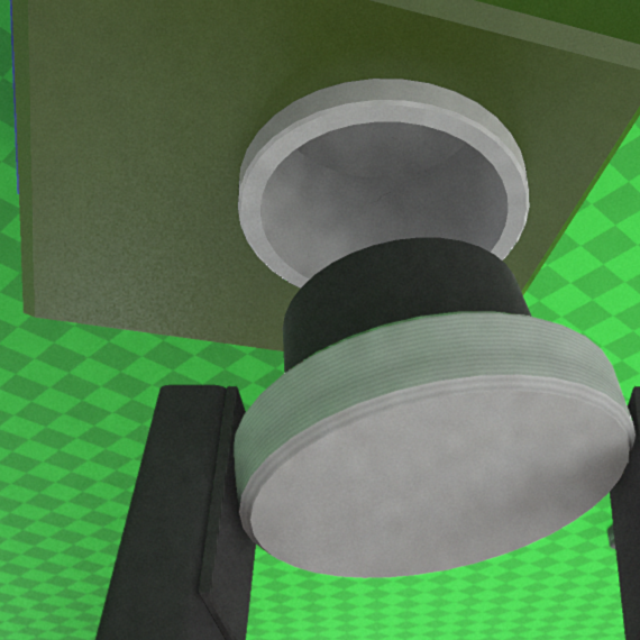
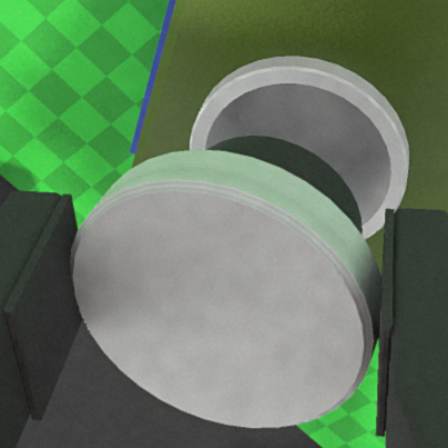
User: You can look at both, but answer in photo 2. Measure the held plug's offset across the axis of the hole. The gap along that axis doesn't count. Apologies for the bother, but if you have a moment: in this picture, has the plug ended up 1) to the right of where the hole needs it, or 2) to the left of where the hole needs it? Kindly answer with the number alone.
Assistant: 2
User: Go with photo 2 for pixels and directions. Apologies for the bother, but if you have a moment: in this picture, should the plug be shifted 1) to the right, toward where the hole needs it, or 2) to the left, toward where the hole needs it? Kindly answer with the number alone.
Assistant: 1
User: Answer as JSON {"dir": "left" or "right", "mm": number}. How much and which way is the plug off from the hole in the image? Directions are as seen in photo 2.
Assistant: {"dir": "left", "mm": 1.6}
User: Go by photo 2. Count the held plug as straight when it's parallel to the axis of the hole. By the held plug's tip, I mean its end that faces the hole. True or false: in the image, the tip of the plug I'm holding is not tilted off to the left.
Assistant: True
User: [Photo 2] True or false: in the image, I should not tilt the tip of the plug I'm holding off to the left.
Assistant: False
